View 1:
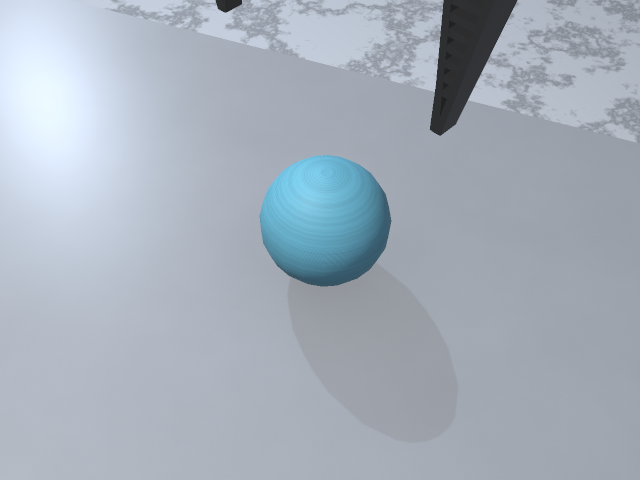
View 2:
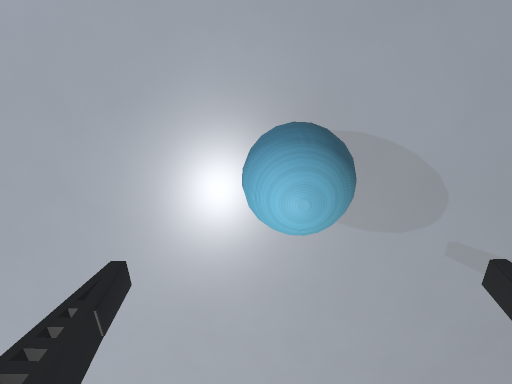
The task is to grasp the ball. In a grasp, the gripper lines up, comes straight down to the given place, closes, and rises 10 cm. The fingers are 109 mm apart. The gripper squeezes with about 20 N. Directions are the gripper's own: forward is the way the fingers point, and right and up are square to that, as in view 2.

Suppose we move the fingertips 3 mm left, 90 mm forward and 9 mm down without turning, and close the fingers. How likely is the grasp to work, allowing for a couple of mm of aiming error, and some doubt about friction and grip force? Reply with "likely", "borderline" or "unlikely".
likely

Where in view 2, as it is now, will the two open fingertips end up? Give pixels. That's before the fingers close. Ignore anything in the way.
(185, 183) and (381, 180)

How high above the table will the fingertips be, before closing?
22 mm
